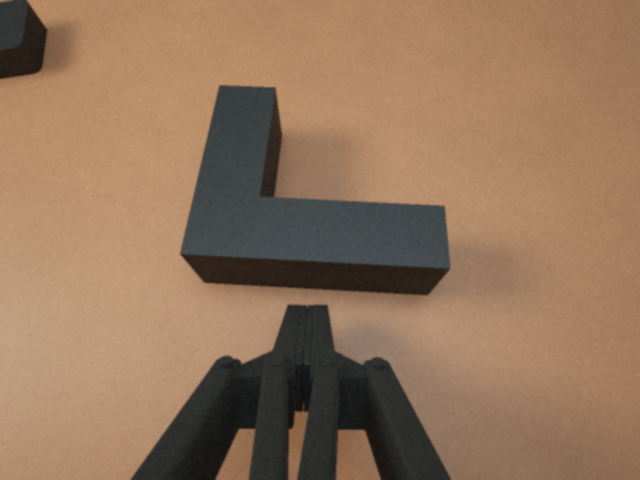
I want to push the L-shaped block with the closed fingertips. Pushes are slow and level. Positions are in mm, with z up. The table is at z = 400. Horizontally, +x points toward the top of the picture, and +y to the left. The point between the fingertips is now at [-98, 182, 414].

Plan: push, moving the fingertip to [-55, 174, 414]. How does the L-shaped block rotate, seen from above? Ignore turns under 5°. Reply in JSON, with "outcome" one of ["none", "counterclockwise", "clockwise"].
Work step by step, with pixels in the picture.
The push goes from [307, 324] to [327, 232].
In the picture, it goes mostly up.
The center of mass is at [287, 212].
The push's line passes right of the center of mass.
Pushing up, right of the center of mass, turns it counterclockwise.
Answer: {"outcome": "counterclockwise"}

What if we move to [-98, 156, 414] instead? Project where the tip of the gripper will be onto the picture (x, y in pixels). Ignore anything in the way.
[372, 324]

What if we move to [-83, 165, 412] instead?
[348, 291]
